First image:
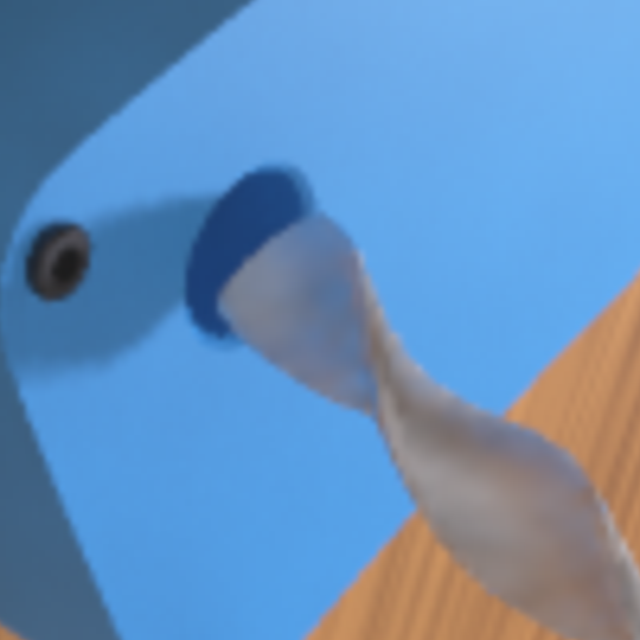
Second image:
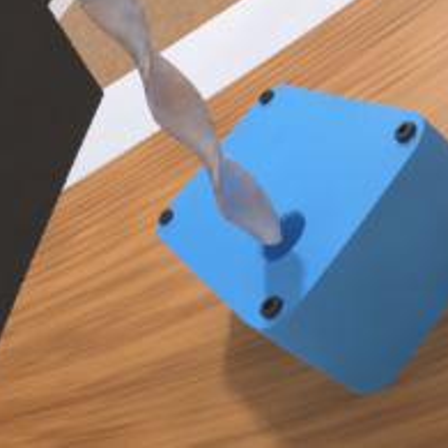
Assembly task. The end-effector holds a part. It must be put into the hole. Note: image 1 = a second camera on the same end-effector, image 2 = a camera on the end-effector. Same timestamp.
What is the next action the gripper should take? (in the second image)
Swing the part's back end 13 degrees down in the image and 10 degrees away from the camera, pivoting on its leading end. Shift the part 1.7 mm up in the image and 0.9 mm away from the camera. Then push it straight in.
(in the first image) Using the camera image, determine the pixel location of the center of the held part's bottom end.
[272, 262]
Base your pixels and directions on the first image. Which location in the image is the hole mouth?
[251, 256]
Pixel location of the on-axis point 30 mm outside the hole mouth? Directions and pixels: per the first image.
[567, 414]
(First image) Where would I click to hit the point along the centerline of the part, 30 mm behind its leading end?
[546, 541]
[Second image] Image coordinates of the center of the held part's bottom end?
[265, 234]
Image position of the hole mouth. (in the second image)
[281, 236]
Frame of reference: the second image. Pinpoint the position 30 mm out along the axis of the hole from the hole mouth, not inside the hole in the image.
[174, 147]
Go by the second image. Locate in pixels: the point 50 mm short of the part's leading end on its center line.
[135, 41]
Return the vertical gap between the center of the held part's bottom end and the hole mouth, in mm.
3.5 mm
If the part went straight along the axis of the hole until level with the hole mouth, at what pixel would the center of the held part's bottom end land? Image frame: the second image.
[277, 243]
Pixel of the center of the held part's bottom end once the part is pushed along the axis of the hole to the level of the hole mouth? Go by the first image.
[239, 245]
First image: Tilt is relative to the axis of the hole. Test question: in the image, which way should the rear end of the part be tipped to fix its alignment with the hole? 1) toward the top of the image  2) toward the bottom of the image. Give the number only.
1
